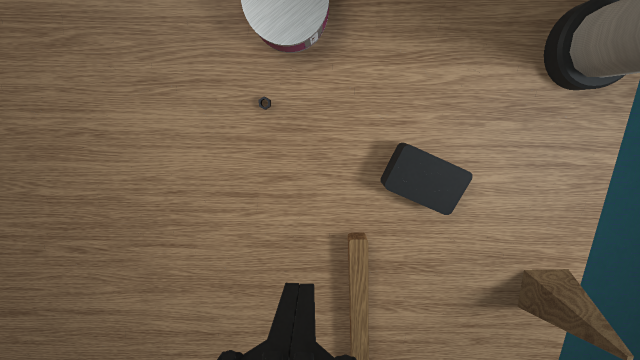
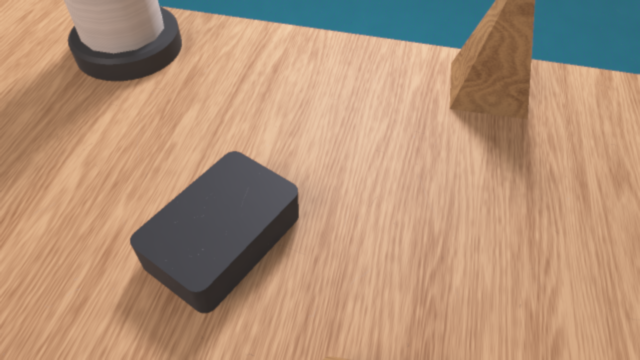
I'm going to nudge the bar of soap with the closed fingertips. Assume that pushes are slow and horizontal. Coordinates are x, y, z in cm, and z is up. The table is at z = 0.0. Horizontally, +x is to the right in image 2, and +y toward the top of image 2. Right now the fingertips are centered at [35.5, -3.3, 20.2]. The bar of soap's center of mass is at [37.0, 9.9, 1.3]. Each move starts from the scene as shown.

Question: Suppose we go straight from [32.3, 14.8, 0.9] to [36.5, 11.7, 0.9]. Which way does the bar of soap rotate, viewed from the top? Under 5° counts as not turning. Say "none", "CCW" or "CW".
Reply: CW

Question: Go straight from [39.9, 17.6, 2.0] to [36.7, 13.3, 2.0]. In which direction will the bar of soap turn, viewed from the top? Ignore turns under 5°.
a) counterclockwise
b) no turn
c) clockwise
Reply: a

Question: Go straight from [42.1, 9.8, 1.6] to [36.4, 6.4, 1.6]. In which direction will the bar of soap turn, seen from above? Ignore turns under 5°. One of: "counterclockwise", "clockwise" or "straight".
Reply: clockwise

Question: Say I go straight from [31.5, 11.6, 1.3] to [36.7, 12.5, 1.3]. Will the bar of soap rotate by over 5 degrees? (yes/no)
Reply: yes

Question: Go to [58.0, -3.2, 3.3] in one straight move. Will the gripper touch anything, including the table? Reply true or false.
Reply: false

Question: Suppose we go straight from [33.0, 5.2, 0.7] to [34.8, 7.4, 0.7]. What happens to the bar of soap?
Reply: It slides along with almost no turn.

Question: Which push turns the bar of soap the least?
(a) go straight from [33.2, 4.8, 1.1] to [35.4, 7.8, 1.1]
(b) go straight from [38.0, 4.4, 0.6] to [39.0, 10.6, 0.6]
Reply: (a)

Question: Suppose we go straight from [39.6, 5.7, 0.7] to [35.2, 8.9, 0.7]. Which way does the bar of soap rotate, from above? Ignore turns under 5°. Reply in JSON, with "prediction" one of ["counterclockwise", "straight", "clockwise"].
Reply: {"prediction": "clockwise"}

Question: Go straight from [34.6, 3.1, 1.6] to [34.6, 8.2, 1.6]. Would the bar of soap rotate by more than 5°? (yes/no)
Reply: yes

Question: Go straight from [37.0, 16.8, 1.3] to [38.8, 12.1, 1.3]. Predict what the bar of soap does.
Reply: It slides, and turns clockwise by about 25° (seen from above).
